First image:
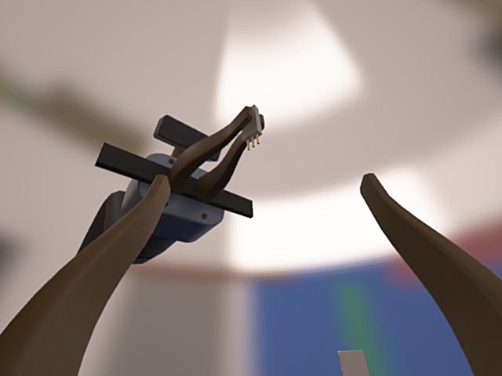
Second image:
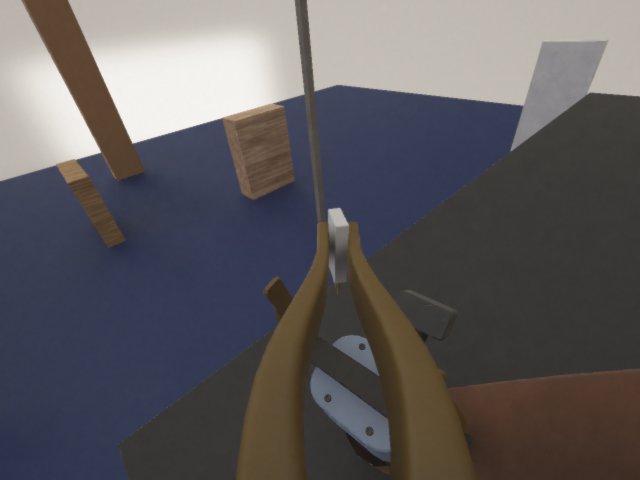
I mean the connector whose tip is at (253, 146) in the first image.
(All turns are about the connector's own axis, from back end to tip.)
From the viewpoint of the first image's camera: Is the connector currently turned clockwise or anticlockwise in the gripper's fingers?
Clockwise

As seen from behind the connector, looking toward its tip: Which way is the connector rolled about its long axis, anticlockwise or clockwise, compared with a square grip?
Anticlockwise

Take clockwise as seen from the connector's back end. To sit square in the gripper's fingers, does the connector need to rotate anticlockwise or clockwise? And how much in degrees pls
12° clockwise
